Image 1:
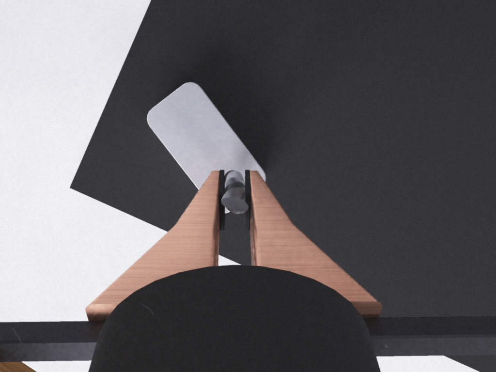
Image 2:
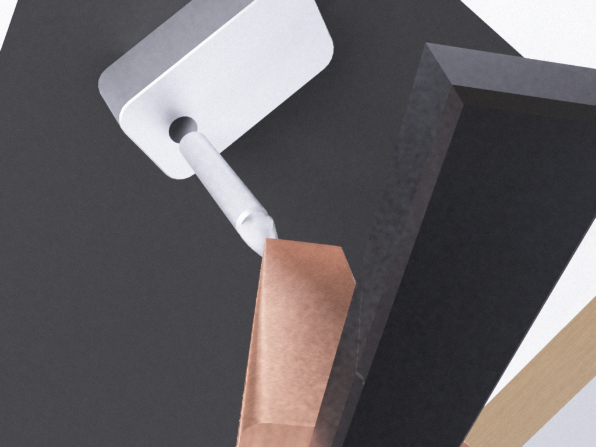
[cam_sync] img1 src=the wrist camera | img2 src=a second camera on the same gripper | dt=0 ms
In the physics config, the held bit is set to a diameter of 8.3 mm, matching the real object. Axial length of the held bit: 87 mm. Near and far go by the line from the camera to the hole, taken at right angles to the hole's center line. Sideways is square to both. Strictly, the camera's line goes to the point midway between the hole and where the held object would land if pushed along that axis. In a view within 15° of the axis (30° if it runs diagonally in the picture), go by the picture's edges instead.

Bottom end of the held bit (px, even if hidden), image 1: (234, 179)
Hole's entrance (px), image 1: (232, 178)
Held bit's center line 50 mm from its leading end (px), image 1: (234, 190)
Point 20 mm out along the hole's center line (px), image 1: (232, 182)
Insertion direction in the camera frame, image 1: [-0.03, -0.10, 0.99]
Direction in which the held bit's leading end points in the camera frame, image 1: [-0.03, -0.10, 0.99]
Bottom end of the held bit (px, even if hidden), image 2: (192, 143)
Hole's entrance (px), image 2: (183, 130)
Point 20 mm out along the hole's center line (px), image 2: (210, 165)
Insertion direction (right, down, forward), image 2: [-0.49, -0.57, 0.66]
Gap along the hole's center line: 0.6 cm
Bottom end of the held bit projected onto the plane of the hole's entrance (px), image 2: (184, 133)
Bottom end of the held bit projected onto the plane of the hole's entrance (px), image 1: (234, 178)
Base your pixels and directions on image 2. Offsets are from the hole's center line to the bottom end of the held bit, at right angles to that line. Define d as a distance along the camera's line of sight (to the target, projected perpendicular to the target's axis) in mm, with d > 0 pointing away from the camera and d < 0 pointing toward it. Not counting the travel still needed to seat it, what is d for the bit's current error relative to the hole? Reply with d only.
1
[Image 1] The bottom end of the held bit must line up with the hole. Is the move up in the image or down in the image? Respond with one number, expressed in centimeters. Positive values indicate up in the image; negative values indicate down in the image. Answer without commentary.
0.0
